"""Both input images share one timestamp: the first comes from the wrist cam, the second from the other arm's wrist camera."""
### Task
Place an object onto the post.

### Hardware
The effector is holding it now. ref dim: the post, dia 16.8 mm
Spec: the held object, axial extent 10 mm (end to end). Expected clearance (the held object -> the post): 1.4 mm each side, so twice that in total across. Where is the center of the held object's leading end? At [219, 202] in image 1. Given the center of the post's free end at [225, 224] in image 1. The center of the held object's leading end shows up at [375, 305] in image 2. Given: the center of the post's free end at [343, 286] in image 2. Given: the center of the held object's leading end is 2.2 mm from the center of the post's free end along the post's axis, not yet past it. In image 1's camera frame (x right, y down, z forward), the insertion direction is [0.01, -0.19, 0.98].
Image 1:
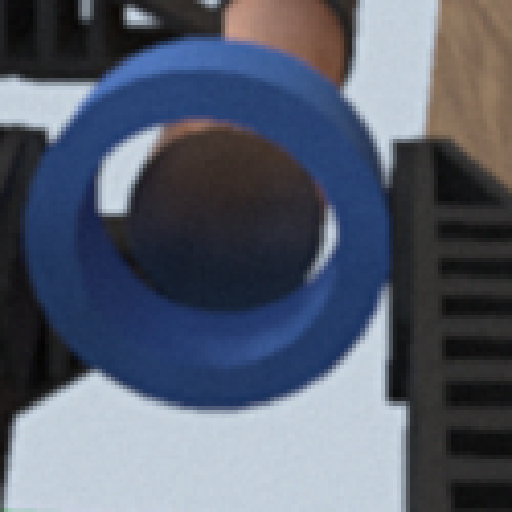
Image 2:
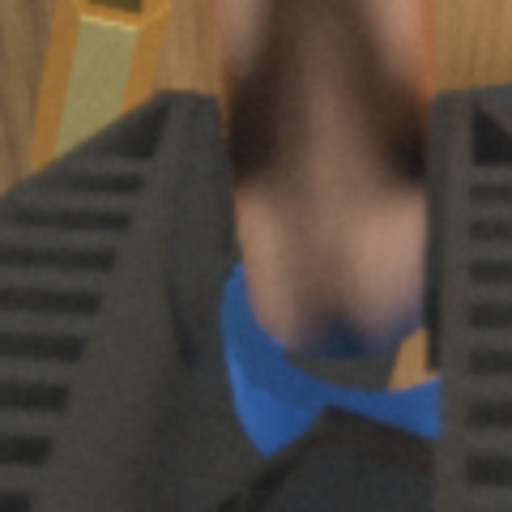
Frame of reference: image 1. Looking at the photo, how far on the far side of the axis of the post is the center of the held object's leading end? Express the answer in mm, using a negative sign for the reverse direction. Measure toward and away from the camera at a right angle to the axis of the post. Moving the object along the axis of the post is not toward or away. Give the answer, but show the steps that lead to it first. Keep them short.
Image 1: leading end at [219, 202], post at [225, 224]
Image 2: leading end at [375, 305], post at [343, 286]
Let g be the gap along the axis, d the offset away from image 1's camera, and s the offset to the right in image 1
s ≈ -1.0 mm
In image 1 it looks -1.5 mm out along the axis: 0.36 g + 0.93 d + 0.01 s = -1.5
In image 2 it looks 1.9 mm out along the axis: 0.67 g + 0.12 d - 0.73 s = 1.9
Solving: g = 2.2 mm, d = -2.4 mm
Answer: -2.4
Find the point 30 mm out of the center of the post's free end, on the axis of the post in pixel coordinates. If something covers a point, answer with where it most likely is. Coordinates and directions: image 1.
[176, 385]
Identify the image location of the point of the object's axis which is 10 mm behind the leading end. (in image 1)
[204, 247]
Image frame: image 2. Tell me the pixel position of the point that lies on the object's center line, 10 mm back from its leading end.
[379, 375]
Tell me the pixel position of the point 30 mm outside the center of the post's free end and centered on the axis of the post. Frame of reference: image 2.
[361, 480]
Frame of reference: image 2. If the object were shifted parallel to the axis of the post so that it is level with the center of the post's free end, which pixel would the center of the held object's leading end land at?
[374, 288]
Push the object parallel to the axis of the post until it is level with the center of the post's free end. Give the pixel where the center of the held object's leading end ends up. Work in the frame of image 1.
[222, 193]
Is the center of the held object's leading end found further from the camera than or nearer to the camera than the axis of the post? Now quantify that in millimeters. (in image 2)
nearer, 0.5 mm
